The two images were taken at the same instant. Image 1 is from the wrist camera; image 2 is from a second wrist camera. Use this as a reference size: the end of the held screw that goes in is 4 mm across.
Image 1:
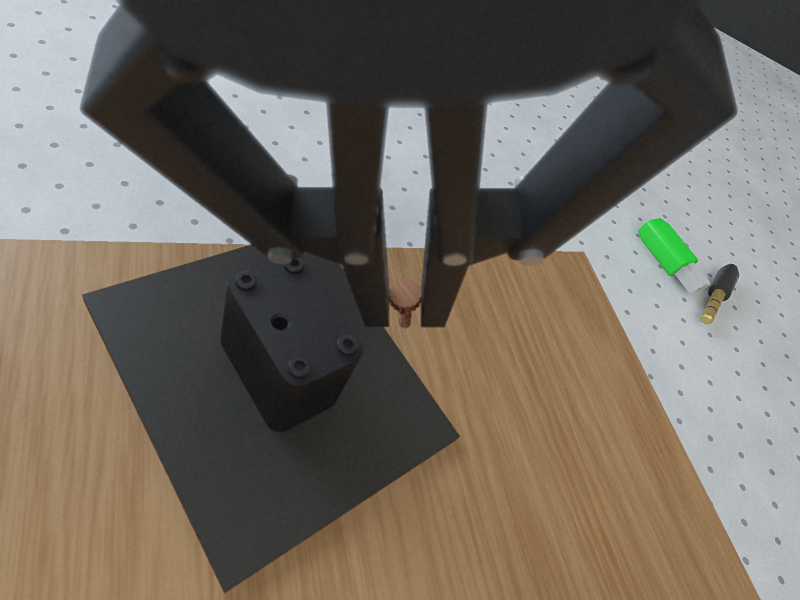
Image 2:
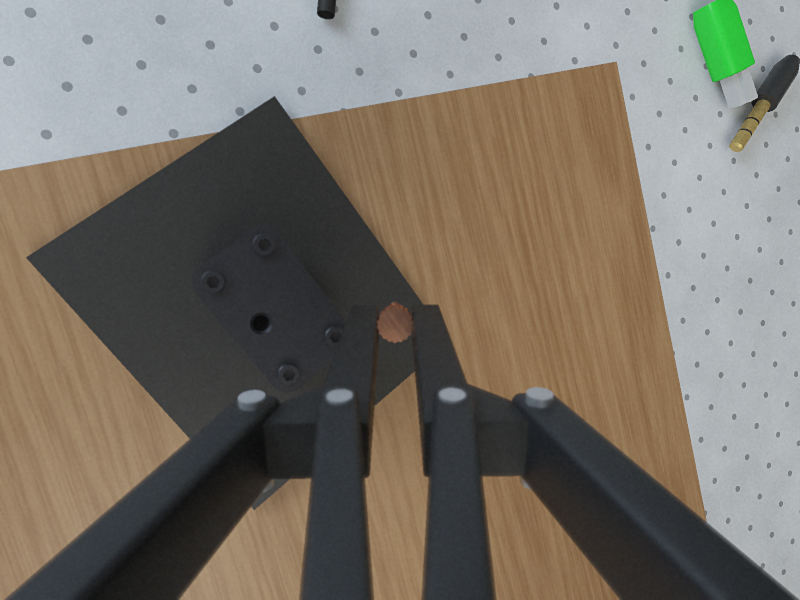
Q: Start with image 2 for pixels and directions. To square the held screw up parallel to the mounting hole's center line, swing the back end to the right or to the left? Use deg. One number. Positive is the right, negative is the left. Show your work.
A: Tip at [395, 308]
20 mm back along its center line: [395, 324]
If it were straight, that would be at [419, 312]
The difference has a component of 22.3 px to the left
At about 3.57 px/mm, that's 22.3 / 3.57 = 6.2 mm
Its back end leans asin(6.2 / 20) = 18° that way, so its tip points to the right
So: +18
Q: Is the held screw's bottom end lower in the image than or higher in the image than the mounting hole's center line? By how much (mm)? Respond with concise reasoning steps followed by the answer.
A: Tip at [395, 308], mounting hole at [261, 323]
Gap along the axis ≈ 6.9 mm
Pushed straight in, it lands at [388, 307]
Its miss has a component of 13.6 px toward the top of the picture
Scale that way ≈ 3.33 px/mm
Offset = 13.6 / 3.33 = 4.1 mm
So: 4.1 mm higher
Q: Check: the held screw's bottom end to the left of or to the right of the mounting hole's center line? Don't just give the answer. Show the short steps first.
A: Tip at [395, 308], mounting hole at [261, 323]
Gap along the axis ≈ 6.9 mm
Pushed straight in, it lands at [388, 307]
Its miss has a component of 126.8 px to the right
Scale that way ≈ 3.3 px/mm
Offset = 126.8 / 3.3 = 38.4 mm
So: Right
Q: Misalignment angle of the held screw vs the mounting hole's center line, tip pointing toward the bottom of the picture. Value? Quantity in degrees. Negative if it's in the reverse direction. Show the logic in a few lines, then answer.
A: Tip at [395, 308]
20 mm back along its center line: [395, 324]
If it were straight, that would be at [419, 312]
The difference has a component of 11.8 px toward the bottom of the picture
At about 3.78 px/mm, that's 11.8 / 3.78 = 3.1 mm
Its back end leans asin(3.1 / 20) = 9° that way, so its tip points toward the top of the picture
So: -9
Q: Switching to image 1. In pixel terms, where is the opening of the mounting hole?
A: [280, 321]
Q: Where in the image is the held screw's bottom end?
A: [405, 323]
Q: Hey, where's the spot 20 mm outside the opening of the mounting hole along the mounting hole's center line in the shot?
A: [291, 284]
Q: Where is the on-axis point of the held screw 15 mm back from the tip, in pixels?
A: [405, 302]
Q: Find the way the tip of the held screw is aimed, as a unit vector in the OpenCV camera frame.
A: [0.00, 0.46, 0.89]
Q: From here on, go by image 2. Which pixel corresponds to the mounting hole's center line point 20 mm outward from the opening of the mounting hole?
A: [268, 329]
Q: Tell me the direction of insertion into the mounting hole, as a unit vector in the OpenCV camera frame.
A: [-0.33, -0.04, 0.94]
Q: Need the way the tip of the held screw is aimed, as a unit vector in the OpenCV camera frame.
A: [-0.01, -0.19, 0.98]
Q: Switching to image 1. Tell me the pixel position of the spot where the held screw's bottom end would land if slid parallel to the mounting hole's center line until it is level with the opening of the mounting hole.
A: [398, 333]
